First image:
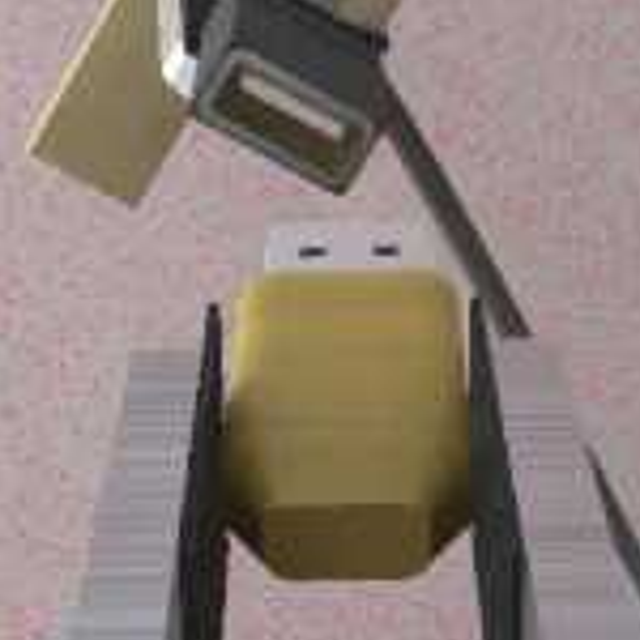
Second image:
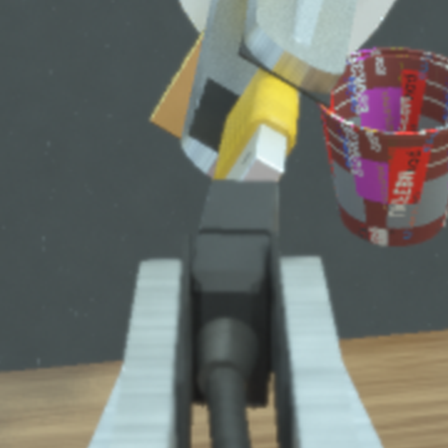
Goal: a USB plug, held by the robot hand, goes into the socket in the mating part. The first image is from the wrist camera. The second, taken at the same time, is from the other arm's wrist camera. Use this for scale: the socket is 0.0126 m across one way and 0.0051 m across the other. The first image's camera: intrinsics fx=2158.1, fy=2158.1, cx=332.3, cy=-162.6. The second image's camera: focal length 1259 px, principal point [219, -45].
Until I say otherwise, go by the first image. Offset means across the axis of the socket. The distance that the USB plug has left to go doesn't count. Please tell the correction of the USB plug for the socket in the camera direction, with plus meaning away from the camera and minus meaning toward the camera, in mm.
-1 mm
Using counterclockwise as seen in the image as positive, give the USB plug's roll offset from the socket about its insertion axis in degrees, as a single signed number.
31
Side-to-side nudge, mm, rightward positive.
-5 mm
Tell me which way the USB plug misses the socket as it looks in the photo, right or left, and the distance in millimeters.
Right, 5 millimeters
